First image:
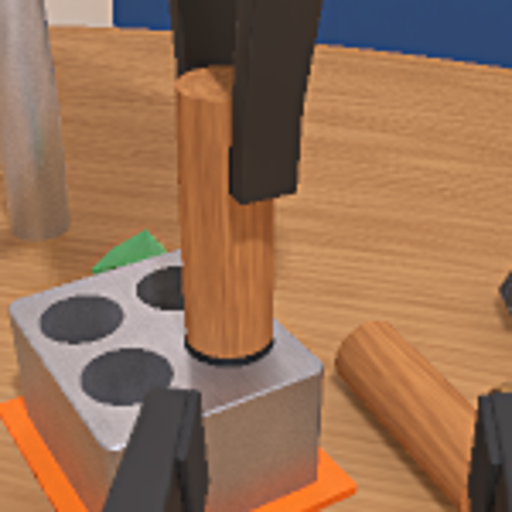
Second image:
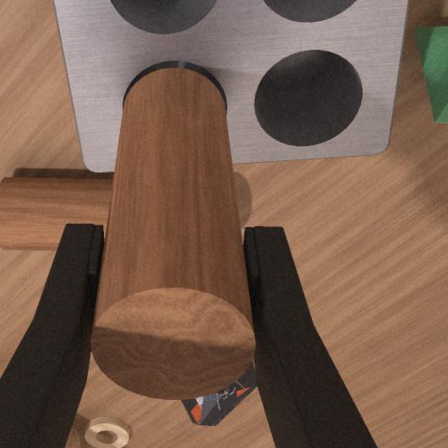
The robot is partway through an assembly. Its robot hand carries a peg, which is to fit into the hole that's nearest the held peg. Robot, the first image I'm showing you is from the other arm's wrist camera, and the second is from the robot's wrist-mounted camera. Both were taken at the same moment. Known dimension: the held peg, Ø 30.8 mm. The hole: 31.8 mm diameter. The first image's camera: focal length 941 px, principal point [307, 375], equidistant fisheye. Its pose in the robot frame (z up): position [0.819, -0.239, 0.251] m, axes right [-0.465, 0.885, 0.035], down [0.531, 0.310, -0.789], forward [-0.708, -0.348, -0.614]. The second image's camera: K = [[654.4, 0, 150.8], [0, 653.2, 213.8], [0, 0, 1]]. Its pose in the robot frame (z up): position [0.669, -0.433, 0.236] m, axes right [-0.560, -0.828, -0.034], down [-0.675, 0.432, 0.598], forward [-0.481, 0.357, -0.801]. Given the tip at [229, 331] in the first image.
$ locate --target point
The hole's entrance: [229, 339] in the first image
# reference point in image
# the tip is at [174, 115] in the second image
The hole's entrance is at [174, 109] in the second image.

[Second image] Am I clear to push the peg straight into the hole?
Yes. It's lined up and straight, so push it straight in.
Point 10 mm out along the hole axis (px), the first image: [228, 316]
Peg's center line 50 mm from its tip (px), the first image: [227, 204]
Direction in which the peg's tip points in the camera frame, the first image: [-0.03, 0.79, 0.61]
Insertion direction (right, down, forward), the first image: [-0.03, 0.79, 0.61]
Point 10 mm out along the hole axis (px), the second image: [174, 125]
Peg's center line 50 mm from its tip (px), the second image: [173, 215]
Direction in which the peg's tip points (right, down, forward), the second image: [0.03, -0.60, 0.80]
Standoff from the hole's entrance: 0.35 cm
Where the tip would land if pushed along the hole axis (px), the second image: [174, 110]
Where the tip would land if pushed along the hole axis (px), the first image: [229, 340]

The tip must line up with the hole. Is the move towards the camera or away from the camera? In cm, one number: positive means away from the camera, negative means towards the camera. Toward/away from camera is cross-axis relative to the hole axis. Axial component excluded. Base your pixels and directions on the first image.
0.01
